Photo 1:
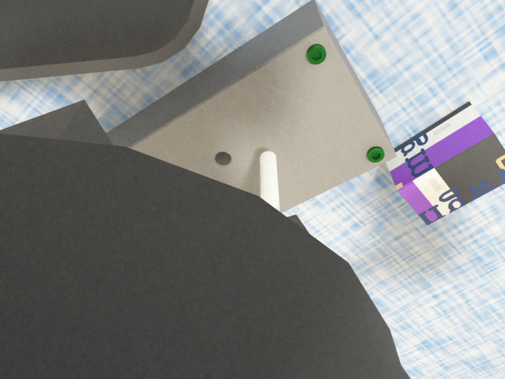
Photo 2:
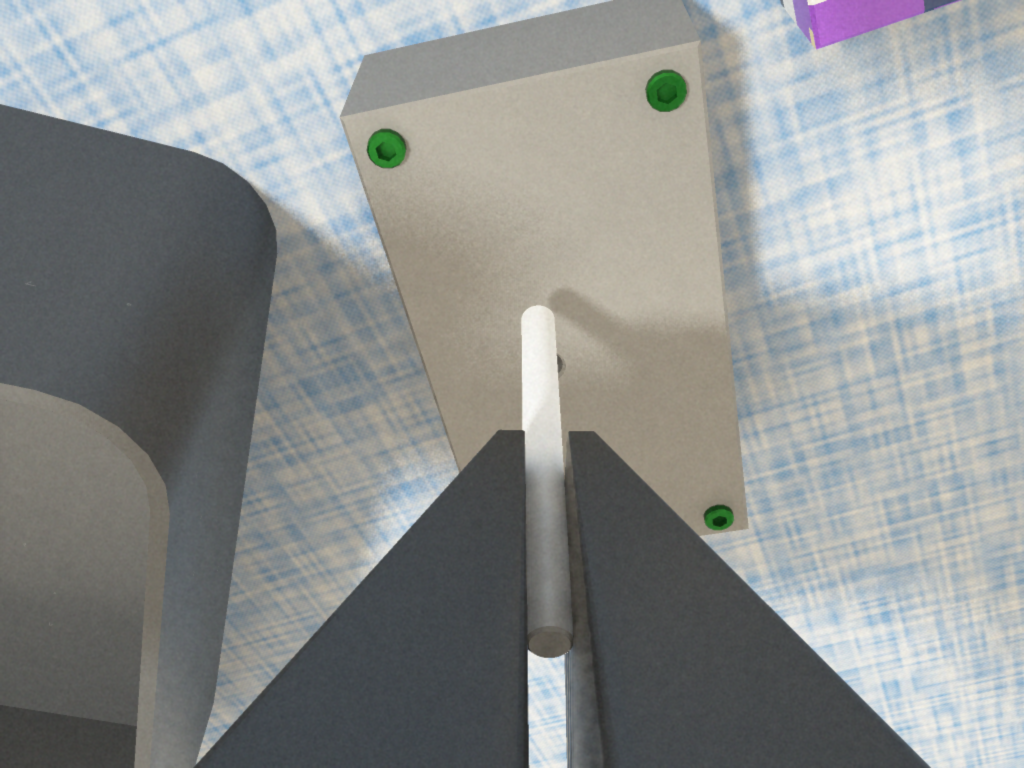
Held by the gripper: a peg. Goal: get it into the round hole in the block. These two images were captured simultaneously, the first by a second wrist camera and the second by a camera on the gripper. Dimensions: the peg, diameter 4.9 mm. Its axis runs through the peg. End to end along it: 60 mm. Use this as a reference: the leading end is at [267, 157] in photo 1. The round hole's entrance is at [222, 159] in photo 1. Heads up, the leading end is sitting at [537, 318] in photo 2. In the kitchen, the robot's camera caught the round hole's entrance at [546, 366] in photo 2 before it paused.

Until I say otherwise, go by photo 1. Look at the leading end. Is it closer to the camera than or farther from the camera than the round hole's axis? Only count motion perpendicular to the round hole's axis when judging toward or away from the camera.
closer
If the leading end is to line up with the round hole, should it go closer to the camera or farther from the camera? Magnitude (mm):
8.2 mm farther
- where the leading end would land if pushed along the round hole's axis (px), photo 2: [537, 282]
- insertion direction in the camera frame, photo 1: [0.01, -0.60, 0.80]
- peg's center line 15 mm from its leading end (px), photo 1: [269, 187]
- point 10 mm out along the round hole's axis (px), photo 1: [221, 177]
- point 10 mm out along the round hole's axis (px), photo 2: [548, 403]
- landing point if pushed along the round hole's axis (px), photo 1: [267, 139]
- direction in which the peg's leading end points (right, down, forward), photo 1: [0.00, -0.61, 0.80]
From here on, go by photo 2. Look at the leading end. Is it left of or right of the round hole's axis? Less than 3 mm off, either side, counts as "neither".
neither
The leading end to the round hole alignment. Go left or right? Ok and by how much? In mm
1.2 mm right
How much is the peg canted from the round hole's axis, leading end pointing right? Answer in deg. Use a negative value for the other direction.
0
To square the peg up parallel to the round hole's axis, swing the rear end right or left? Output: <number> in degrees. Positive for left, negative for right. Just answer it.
0
